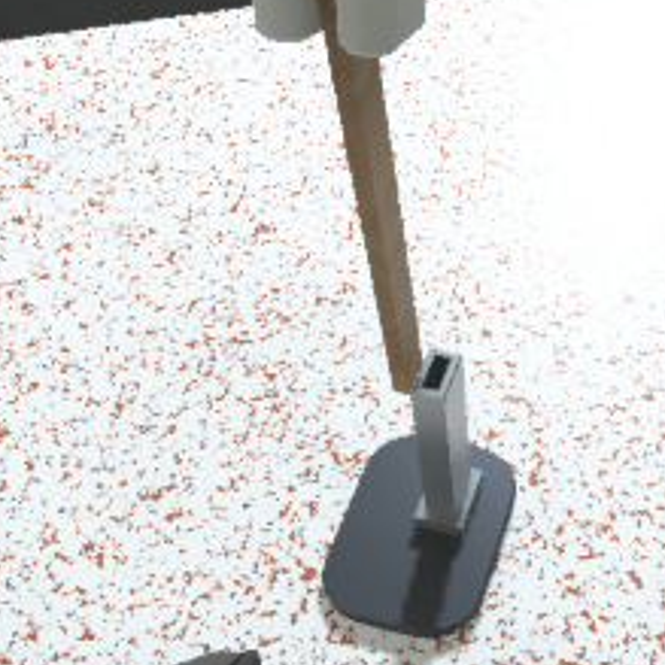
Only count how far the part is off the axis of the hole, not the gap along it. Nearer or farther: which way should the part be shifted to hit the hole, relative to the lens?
Farther

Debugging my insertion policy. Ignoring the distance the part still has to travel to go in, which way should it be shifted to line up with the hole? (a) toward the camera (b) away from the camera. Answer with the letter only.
b

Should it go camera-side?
No.

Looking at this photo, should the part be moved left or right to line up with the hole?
It should be moved right.

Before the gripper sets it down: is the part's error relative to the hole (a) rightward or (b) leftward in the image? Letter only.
b

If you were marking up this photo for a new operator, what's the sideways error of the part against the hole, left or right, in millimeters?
Left, 4.9 mm
